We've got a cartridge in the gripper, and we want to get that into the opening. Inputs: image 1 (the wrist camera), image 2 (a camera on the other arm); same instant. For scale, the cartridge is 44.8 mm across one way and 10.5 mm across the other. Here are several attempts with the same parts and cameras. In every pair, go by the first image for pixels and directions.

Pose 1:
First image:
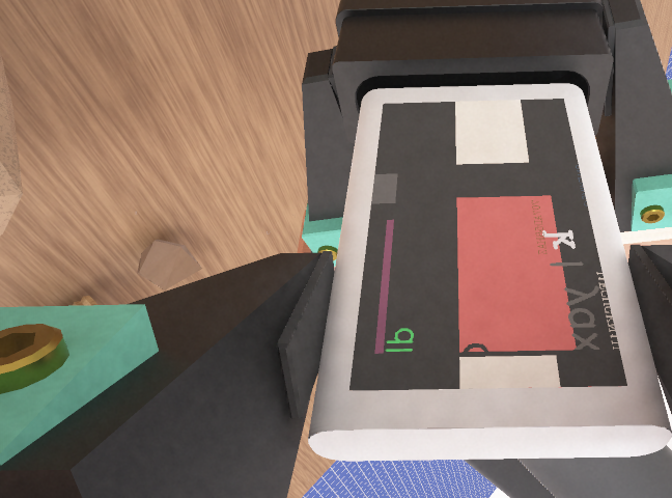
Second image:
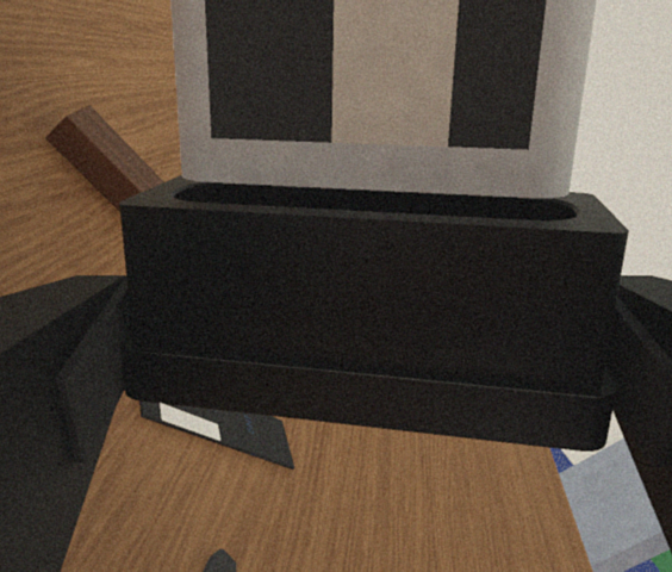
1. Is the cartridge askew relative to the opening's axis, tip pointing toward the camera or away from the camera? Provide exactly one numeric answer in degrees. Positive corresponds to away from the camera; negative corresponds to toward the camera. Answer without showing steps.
0

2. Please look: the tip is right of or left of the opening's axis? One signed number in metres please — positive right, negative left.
0.0000

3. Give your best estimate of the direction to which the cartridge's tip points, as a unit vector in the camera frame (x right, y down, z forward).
[0.00, -0.77, 0.64]

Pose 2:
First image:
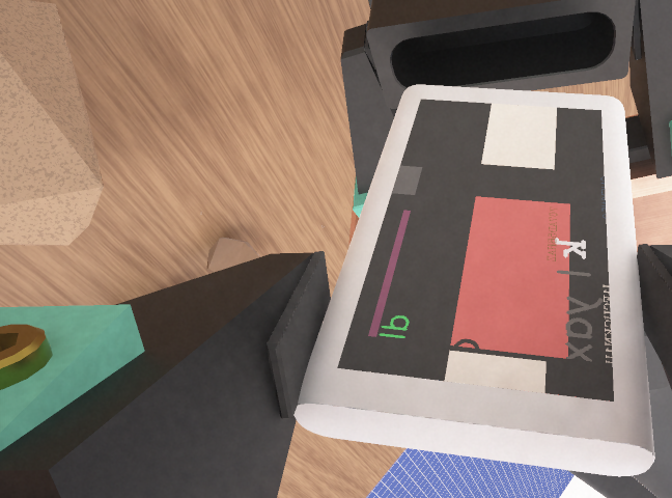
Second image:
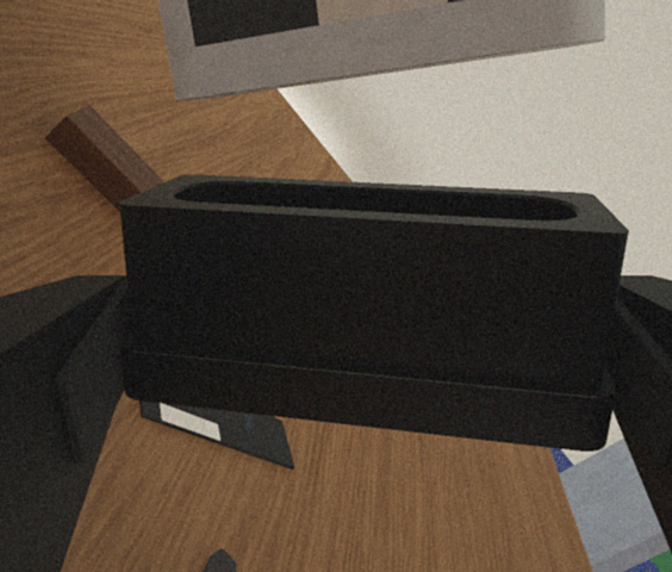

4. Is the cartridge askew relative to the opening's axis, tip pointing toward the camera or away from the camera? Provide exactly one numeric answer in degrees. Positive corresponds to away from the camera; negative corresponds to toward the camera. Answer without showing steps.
2

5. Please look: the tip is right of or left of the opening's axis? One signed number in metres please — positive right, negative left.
0.0005

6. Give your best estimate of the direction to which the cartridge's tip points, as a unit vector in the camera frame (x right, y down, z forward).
[0.15, -0.75, 0.64]

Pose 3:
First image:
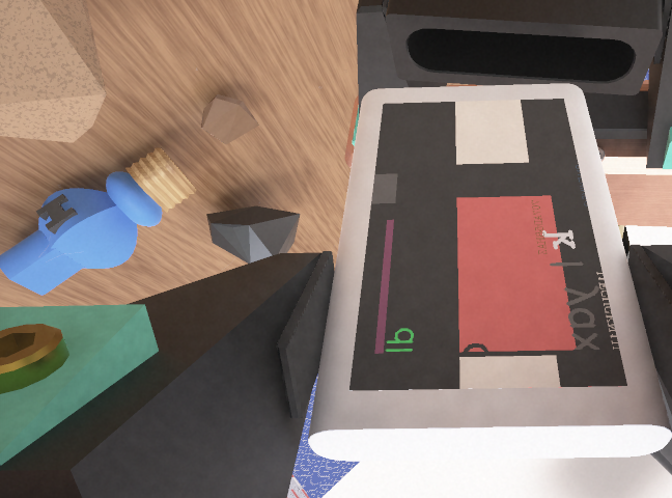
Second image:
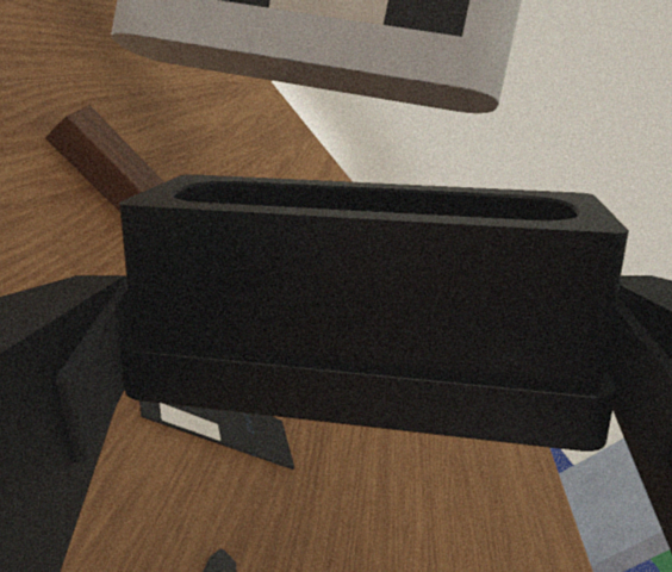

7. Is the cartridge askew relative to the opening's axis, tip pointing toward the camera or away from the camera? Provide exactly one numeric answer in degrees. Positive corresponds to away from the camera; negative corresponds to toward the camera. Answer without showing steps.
18

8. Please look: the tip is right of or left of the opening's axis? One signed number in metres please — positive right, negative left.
-0.0082

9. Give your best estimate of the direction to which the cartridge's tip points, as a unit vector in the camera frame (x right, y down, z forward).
[0.00, -0.77, 0.64]

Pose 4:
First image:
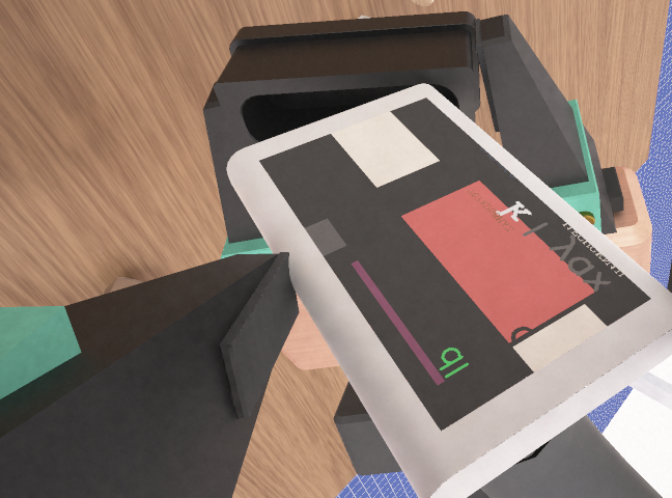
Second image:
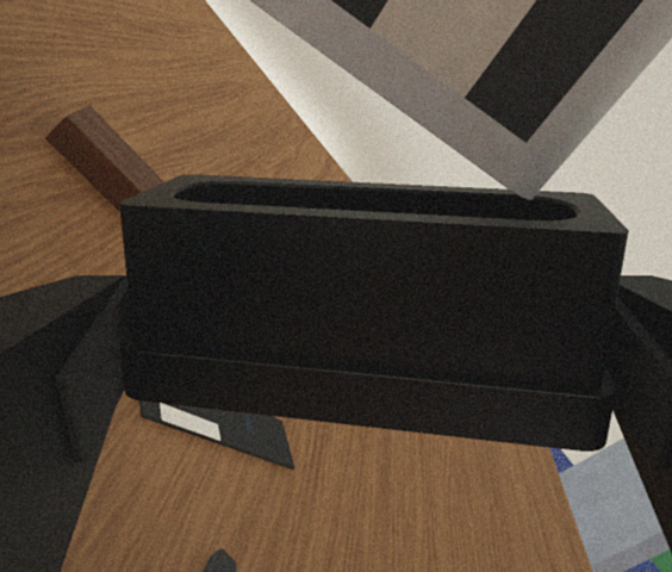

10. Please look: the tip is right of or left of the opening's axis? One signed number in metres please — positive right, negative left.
-0.0011

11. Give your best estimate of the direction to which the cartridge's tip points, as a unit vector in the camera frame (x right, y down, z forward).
[-0.55, -0.62, 0.56]
